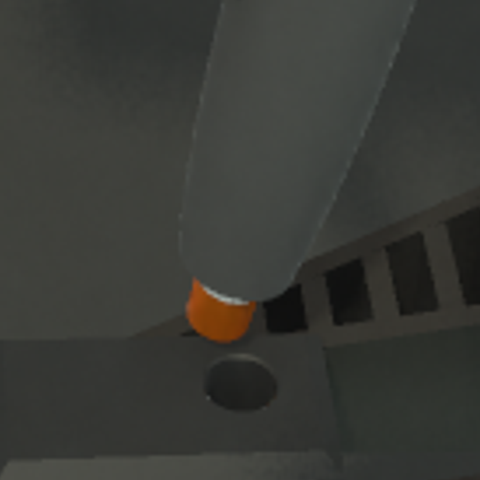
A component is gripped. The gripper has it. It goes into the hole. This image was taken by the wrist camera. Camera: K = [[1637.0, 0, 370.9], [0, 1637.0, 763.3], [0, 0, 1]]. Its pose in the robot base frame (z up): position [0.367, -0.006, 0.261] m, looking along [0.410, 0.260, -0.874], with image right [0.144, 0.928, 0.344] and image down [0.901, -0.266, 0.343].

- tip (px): [217, 318]
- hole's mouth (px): [240, 382]
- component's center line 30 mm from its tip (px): [308, 29]
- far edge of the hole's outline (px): [242, 356]
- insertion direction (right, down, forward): [-0.12, 0.51, 0.85]
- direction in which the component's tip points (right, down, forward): [-0.30, 0.49, 0.82]
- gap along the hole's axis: 3.3 mm
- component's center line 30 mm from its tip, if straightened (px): [233, 15]
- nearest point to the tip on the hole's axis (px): [242, 355]
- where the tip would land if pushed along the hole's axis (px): [215, 345]

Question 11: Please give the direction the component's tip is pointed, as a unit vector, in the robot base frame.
[0.73, -0.20, -0.65]

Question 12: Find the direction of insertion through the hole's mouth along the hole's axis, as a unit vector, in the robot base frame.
[0.79, -0.03, -0.61]

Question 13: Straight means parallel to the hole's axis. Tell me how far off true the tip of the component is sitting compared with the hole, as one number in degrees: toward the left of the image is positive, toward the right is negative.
11°

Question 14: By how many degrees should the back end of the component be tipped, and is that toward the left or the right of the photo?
11°, toward the left.

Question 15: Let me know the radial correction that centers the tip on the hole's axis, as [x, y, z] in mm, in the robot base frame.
[3.0, 0.7, 3.8]

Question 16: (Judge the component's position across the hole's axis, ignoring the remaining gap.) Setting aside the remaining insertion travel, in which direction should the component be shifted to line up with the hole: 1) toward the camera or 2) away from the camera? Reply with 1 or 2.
1

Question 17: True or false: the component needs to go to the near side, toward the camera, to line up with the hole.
True
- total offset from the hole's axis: 4.9 mm
